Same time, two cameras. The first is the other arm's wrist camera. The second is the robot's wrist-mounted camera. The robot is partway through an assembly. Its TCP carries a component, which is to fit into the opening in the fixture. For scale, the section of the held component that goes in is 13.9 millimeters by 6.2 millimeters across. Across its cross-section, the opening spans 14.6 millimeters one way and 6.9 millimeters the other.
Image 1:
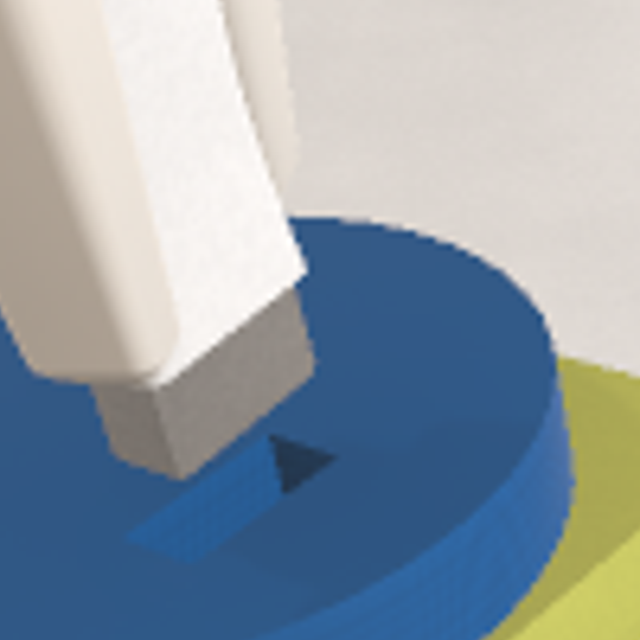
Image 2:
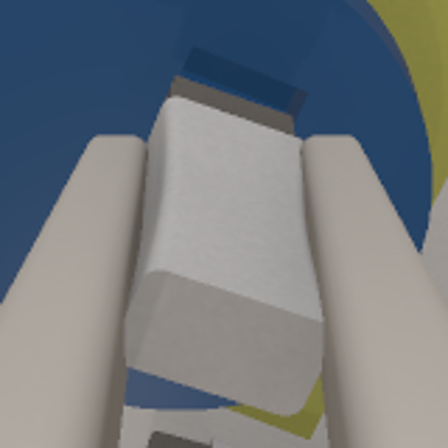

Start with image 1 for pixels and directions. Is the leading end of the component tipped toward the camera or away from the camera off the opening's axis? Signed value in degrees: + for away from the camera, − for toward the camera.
2
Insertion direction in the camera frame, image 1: [0.15, 0.85, 0.51]
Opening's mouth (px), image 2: [239, 94]
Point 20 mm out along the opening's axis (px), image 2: [230, 180]
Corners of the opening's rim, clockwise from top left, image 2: [192, 45], [309, 92], [285, 142], [170, 96]
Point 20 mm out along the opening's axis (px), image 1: [167, 241]
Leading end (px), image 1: [218, 416]
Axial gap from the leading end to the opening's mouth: 5.6 mm
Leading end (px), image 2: [223, 117]
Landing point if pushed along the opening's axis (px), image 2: [226, 96]
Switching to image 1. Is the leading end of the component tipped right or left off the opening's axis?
Right
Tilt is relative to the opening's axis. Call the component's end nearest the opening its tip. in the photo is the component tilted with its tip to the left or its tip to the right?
right
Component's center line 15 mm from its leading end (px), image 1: [161, 229]
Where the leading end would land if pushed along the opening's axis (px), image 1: [235, 484]
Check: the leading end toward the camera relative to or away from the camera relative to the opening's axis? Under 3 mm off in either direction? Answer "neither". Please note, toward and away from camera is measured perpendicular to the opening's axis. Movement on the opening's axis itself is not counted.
neither
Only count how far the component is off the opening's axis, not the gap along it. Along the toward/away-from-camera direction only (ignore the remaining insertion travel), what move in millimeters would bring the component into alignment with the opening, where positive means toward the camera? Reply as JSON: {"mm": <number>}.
{"mm": 1.5}
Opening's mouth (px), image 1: [231, 496]
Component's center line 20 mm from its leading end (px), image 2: [223, 215]
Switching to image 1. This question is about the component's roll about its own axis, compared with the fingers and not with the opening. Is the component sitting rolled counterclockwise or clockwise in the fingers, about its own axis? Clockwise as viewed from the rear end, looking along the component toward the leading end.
Clockwise
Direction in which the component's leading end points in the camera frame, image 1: [0.18, 0.82, 0.55]
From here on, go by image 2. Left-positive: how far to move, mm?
-1.5 mm
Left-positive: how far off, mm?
1.5 mm
